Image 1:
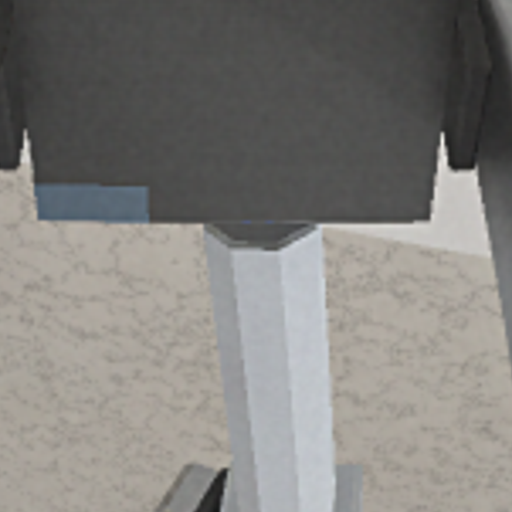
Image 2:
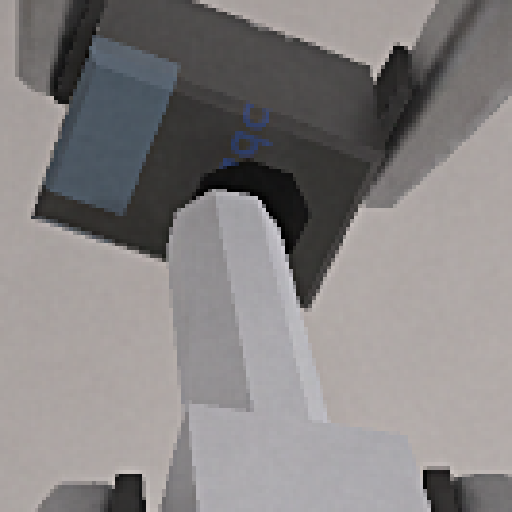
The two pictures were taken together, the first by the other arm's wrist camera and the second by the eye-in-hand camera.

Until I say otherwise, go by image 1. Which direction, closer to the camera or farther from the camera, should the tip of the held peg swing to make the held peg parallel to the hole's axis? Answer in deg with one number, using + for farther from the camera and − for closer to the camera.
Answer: -4

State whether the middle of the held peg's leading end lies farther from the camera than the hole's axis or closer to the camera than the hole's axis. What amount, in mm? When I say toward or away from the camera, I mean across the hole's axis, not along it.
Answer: Closer, 0.3 mm

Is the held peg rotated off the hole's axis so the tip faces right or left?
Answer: Left

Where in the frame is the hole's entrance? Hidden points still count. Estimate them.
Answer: x=293, y=149

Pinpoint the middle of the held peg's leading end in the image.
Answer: x=261, y=210

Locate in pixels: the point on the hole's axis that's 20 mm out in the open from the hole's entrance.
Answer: x=287, y=285

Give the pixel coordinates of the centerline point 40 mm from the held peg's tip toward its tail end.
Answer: x=283, y=454

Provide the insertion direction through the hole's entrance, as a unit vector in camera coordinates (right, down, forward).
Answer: [0.01, -0.87, -0.49]

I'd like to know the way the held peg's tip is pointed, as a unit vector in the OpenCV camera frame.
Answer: [-0.08, -0.90, -0.42]

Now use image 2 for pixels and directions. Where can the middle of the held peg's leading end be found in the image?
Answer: x=222, y=237

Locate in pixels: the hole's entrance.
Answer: x=248, y=214

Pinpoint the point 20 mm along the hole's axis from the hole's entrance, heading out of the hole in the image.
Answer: x=246, y=297

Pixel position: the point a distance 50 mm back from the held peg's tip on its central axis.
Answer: x=267, y=491

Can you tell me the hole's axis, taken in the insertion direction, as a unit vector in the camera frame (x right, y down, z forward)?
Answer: [-0.01, -0.66, 0.75]

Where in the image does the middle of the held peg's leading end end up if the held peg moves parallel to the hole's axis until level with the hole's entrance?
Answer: x=224, y=205

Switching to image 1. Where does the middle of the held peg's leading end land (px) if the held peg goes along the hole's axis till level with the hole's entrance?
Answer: x=262, y=149
